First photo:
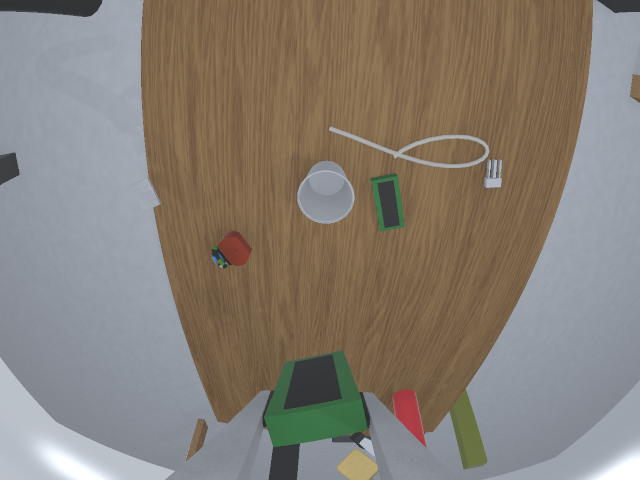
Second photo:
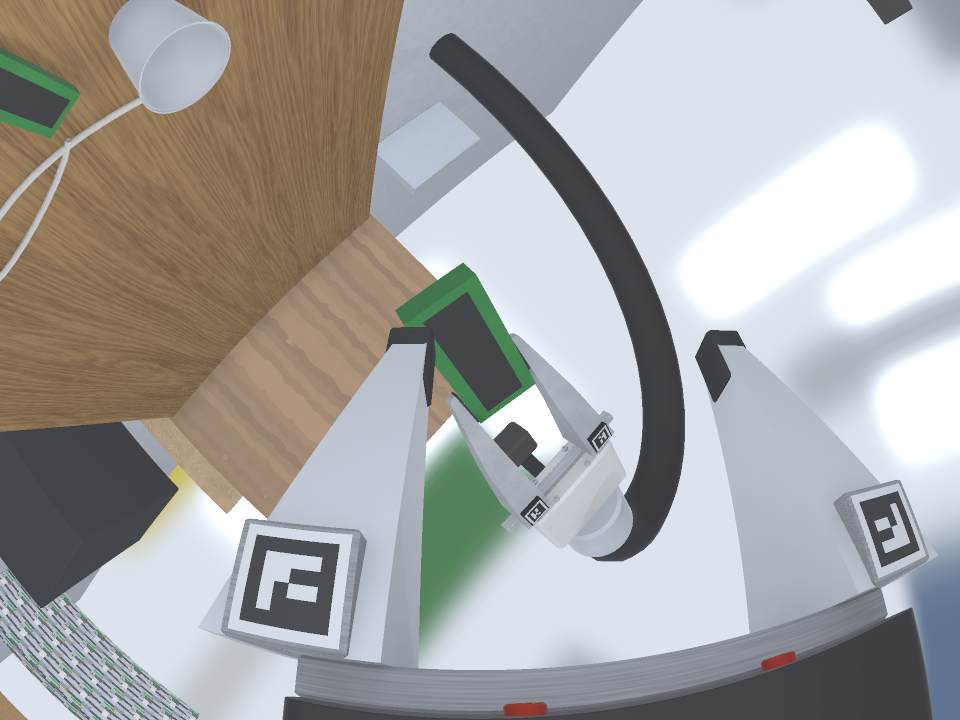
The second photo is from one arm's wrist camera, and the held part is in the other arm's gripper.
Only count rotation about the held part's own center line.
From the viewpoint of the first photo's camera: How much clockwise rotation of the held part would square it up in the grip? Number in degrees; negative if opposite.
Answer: +13.3
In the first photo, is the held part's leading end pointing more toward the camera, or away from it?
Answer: Away
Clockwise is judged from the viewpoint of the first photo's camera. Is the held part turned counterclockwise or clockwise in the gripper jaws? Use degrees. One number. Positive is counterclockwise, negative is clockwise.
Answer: +13.3
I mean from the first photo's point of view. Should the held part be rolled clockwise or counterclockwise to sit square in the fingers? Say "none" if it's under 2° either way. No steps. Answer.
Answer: Clockwise
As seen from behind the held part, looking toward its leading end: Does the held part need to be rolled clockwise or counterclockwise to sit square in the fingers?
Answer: Clockwise
